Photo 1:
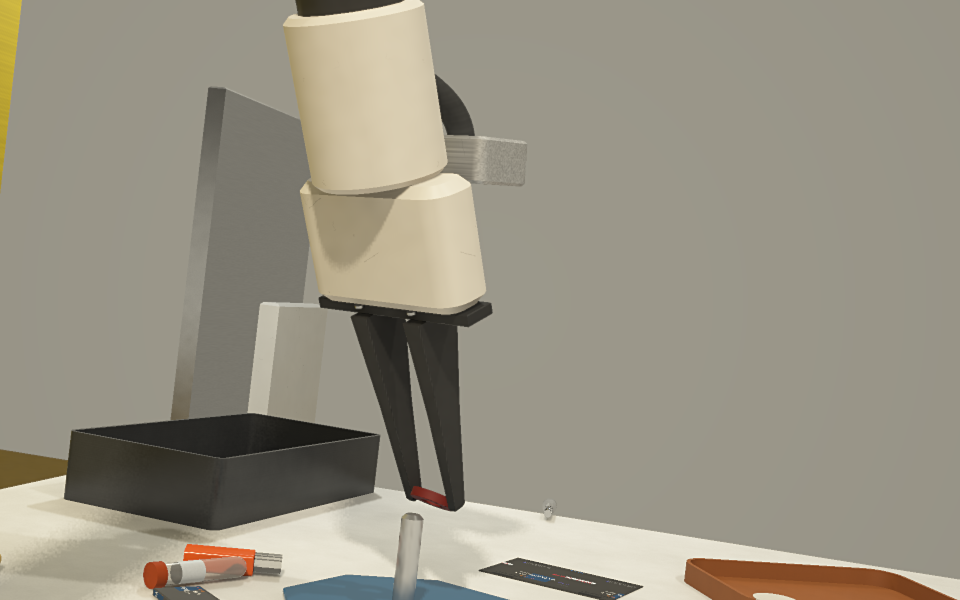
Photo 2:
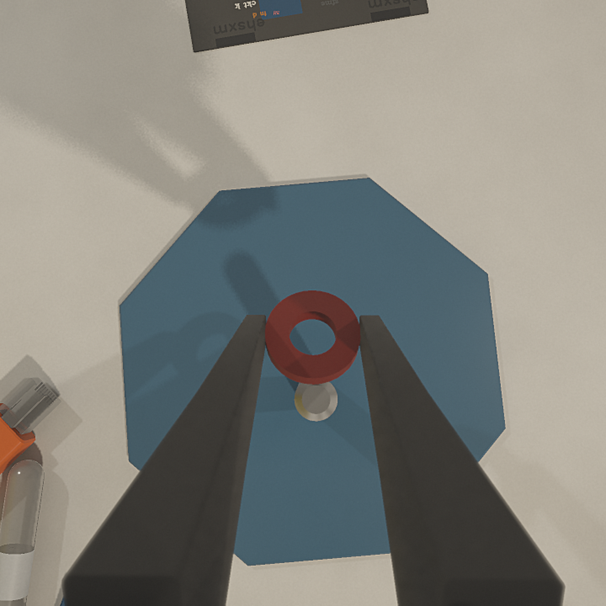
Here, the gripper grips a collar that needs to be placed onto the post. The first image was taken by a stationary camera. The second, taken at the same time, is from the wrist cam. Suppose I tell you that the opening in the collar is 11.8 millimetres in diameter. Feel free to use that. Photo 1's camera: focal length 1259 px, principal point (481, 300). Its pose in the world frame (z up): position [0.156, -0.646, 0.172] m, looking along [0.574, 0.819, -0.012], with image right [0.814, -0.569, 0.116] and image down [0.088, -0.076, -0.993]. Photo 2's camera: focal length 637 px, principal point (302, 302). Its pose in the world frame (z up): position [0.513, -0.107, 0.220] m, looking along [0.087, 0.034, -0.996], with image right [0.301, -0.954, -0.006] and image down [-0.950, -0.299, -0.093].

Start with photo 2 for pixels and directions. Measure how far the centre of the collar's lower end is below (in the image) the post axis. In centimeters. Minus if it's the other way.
-1.52

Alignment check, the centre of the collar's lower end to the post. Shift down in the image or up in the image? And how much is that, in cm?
Down, 1.52 cm

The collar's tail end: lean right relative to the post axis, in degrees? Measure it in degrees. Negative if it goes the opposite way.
+1

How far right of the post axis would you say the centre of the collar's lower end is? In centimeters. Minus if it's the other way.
-0.10

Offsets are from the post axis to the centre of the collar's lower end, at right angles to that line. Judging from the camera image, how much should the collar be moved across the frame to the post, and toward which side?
1.0 mm toward the right

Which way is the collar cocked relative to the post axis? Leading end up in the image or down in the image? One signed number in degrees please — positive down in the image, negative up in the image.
+21
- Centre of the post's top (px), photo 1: (413, 514)
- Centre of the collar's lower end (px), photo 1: (431, 503)
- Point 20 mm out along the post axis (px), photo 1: (417, 475)
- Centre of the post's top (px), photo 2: (316, 399)
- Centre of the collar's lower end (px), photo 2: (312, 340)
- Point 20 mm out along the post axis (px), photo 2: (317, 404)
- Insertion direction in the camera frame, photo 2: [0.01, 0.09, 1.00]
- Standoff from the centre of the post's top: 0.43 cm
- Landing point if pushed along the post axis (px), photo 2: (312, 340)
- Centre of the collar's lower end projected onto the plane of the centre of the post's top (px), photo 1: (430, 511)

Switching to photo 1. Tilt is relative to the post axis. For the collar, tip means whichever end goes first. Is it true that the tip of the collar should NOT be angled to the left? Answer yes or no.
yes

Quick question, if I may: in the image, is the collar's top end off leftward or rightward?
It is off 14° rightward.
